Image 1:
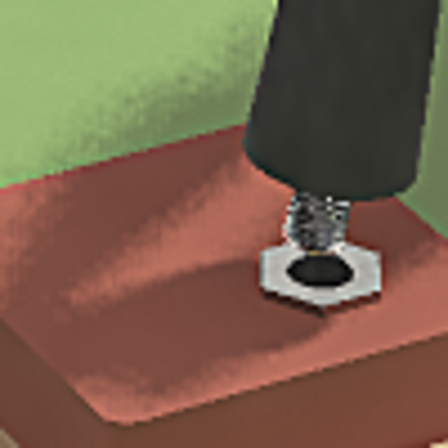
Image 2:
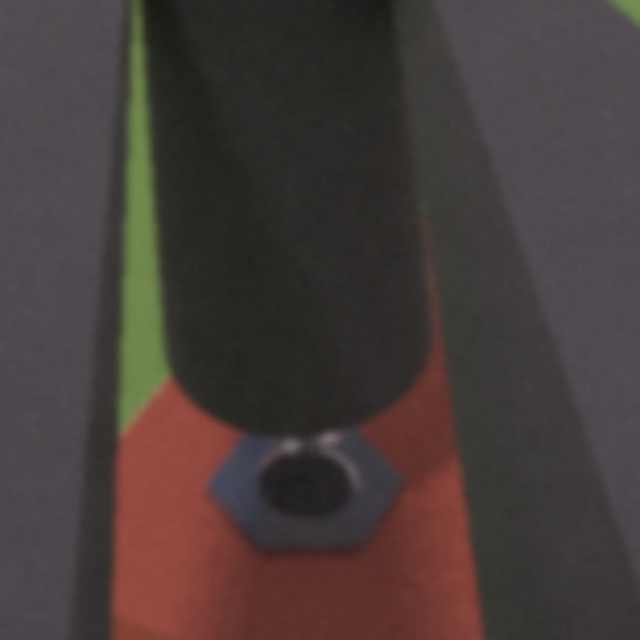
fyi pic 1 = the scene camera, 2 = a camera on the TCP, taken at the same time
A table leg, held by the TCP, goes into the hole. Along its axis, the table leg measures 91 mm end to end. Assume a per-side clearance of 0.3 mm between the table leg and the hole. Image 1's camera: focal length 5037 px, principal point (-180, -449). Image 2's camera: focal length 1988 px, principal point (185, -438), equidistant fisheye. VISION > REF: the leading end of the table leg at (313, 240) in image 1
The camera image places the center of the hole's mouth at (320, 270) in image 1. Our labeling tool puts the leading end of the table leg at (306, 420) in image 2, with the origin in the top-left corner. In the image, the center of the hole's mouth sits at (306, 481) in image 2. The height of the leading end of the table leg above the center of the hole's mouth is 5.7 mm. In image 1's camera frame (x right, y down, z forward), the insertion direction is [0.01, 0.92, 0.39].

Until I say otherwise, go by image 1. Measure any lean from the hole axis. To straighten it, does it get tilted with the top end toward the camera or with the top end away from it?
Top toward

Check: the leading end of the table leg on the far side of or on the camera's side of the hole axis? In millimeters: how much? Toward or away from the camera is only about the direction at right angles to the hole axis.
2.1 mm to the camera's side
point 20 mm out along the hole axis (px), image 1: (324, 135)
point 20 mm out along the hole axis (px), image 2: (317, 321)
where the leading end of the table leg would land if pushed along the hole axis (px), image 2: (303, 463)
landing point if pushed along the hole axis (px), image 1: (312, 278)
